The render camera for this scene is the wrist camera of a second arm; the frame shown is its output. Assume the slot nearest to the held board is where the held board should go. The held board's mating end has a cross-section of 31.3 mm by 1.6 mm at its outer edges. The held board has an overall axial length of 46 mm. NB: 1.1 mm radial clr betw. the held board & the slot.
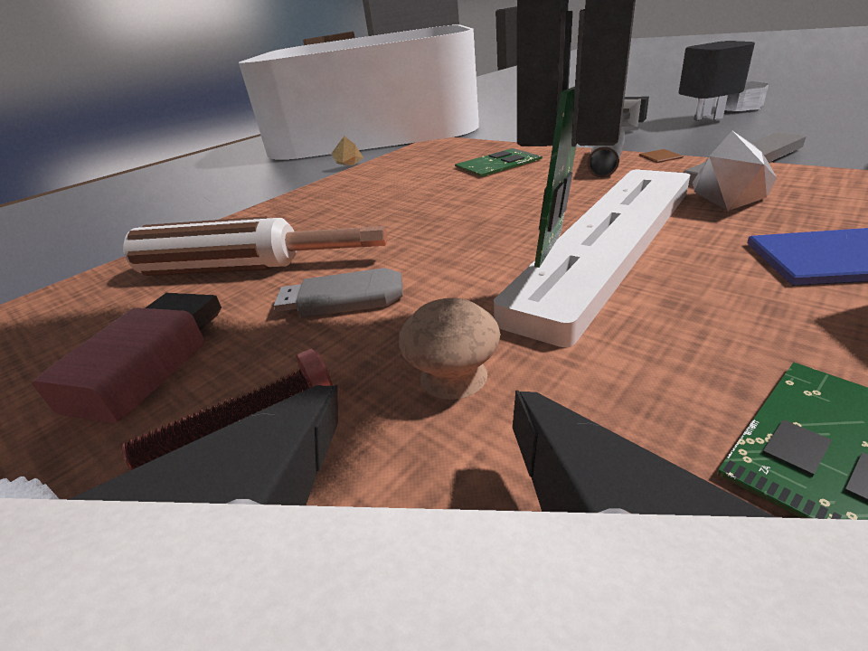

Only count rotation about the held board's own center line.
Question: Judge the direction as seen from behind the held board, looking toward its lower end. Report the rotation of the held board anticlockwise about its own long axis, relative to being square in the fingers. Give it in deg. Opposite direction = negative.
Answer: -2.6

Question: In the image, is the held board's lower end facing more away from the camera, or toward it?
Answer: away
